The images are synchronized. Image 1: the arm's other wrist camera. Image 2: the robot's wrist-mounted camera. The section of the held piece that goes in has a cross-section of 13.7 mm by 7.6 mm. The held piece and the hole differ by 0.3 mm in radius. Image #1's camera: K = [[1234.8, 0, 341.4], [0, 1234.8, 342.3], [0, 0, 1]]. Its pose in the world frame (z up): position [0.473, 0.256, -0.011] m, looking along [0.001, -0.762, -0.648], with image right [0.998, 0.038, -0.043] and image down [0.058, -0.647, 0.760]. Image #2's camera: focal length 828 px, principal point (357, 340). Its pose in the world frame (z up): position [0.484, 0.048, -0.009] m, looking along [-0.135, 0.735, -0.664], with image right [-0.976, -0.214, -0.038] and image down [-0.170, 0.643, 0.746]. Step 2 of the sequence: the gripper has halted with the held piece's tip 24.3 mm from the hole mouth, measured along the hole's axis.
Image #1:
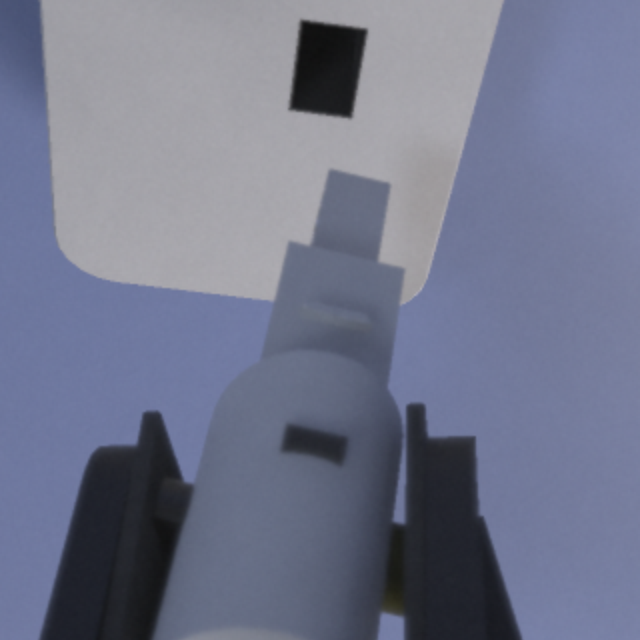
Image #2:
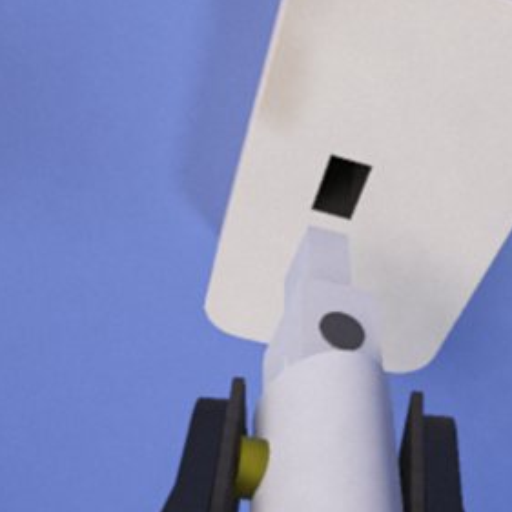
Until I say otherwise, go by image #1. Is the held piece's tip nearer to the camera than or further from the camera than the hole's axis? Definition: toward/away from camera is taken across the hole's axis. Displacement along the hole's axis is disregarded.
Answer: further
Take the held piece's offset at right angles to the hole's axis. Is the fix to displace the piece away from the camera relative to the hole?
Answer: No
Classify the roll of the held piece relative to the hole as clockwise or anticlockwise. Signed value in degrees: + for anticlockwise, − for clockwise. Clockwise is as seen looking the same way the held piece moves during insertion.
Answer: -3
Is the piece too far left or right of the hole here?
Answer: right
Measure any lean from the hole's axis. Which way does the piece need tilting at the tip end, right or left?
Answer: Left
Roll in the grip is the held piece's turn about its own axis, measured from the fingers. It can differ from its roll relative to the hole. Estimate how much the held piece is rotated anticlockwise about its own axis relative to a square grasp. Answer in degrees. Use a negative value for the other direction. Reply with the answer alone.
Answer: -17
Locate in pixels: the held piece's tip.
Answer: (349, 214)
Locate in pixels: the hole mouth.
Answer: (327, 70)
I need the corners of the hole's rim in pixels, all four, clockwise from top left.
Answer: (302, 21), (365, 30), (350, 116), (290, 108)
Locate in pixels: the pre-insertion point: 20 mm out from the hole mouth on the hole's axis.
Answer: (318, 171)
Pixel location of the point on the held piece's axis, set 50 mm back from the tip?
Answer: (280, 568)
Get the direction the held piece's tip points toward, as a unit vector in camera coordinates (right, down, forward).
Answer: [0.14, -0.75, 0.65]
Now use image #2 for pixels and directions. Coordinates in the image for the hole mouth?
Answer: (341, 188)
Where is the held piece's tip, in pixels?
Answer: (315, 254)
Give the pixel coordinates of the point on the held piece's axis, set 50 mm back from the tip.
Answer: (322, 495)
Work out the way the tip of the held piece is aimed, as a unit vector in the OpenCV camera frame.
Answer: [-0.05, -0.76, 0.64]
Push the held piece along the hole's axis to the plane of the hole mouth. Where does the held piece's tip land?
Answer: (324, 173)
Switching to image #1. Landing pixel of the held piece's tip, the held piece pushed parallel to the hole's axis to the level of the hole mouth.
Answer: (356, 89)
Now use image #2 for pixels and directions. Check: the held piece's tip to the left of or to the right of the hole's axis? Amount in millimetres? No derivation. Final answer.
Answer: left, 4 mm
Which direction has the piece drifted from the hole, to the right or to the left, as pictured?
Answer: It has drifted to the left.
